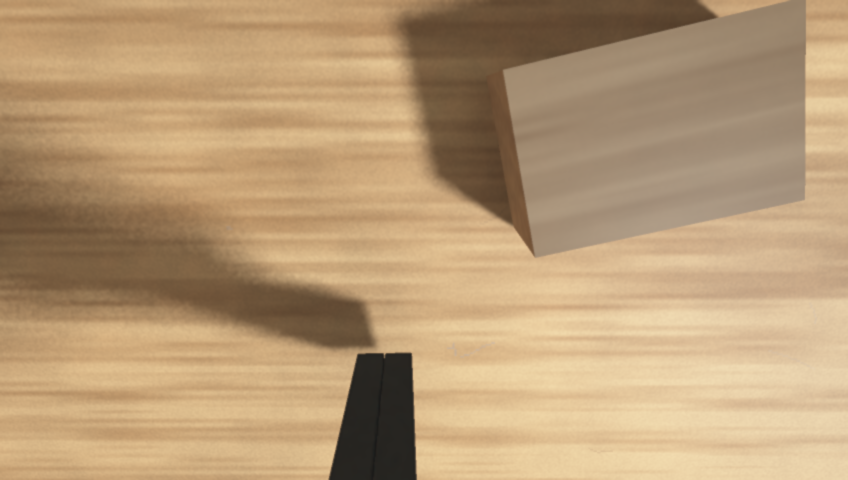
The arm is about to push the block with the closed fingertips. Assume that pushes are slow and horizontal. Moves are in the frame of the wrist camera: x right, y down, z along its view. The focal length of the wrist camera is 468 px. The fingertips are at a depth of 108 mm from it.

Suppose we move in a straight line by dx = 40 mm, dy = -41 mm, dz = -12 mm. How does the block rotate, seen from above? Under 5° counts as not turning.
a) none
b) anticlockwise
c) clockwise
a

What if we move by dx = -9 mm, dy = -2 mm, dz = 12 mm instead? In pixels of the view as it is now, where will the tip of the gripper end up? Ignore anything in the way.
[355, 353]
